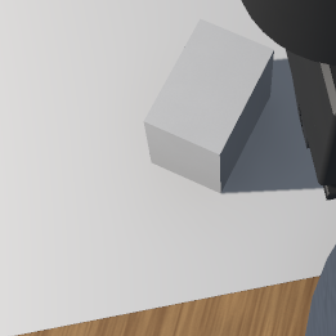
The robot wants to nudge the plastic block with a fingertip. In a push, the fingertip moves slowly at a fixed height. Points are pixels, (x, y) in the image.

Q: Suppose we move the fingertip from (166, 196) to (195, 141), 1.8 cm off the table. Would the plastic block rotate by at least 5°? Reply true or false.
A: false
